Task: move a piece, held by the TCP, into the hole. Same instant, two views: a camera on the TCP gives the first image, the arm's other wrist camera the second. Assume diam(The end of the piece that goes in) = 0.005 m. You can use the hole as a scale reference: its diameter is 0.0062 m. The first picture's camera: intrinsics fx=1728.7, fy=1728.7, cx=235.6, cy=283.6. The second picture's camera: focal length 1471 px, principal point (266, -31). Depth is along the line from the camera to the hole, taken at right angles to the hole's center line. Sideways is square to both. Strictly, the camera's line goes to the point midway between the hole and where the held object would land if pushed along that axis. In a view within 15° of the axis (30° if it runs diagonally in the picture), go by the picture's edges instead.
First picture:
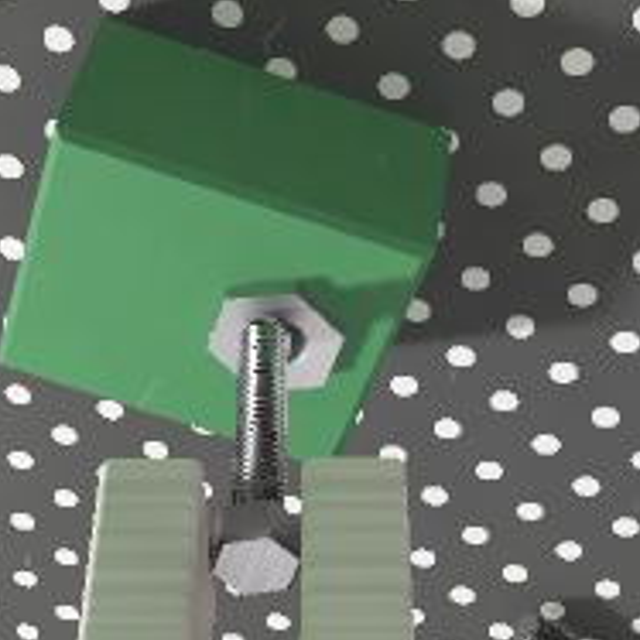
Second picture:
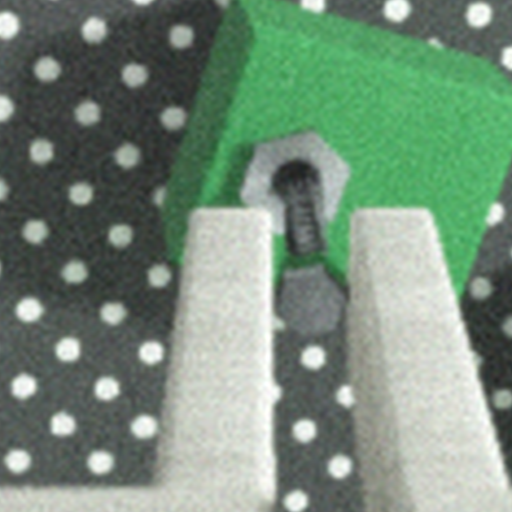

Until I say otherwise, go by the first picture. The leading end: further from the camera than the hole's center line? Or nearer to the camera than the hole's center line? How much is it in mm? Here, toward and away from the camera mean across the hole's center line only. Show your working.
The first picture: leading end at (264, 333), hole at (274, 343)
The second picture: leading end at (303, 196), hole at (295, 183)
Let g be the gap along the axis, d the offset away from the first picture's camera, and s the offset to the right in the first picture
s ≈ -1.3 mm
In the first picture it looks -0.8 mm out along the axis: 0.68 g + 0.74 d = -0.8
In the second picture it looks 2.0 mm out along the axis: 0.39 g - 0.76 d - 0.52 s = 2.0
Solving: g = 0.5 mm, d = -1.5 mm
Answer: Nearer, 1.5 mm
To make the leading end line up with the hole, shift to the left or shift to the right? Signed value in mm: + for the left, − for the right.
-1.3
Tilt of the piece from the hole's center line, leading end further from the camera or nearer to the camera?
Further
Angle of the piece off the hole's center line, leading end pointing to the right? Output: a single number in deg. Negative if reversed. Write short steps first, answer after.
Leading end at (264, 333)
30 mm back along its center line: (256, 559)
If it were straight, that would be at (210, 556)
The difference has a component of 45.1 px to the right
At about 11.4 px/mm, that's 45.1 / 11.4 = 4.0 mm
Its back end leans asin(4.0 / 30) = 8° that way, so its leading end points to the left
Answer: -8
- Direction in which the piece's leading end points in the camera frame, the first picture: [0.04, -0.64, 0.77]
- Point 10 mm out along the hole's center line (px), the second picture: (308, 212)
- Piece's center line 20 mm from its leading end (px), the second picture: (307, 261)
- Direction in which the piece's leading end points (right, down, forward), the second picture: [0.00, -0.22, 0.98]
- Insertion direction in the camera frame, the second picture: [-0.13, -0.22, 0.97]
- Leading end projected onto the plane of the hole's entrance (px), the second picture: (302, 195)
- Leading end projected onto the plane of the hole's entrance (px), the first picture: (265, 330)
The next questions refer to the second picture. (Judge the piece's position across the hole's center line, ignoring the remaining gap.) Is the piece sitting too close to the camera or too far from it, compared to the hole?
Too far
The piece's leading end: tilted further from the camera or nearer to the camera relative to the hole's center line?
Further
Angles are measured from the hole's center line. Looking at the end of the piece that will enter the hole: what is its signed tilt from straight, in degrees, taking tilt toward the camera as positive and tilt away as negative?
-3°
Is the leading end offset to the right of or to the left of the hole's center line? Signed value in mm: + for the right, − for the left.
0.2
